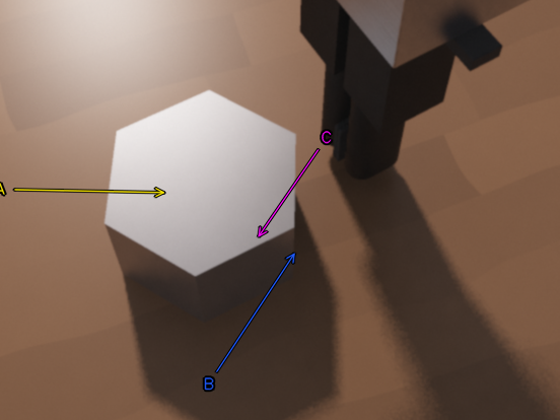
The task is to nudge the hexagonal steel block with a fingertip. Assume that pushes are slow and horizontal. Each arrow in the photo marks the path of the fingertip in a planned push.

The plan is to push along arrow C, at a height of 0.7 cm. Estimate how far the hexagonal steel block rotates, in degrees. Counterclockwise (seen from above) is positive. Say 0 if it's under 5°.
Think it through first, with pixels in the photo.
The push goes from (318, 149) to (258, 236).
In the photo, it goes mostly down.
The center of mass is at (206, 206). Projected to the push's height, it's at (209, 224).
The push's line passes right of the center of mass.
Pushing down, right of the center of mass, turns it clockwise.
Answer: -32
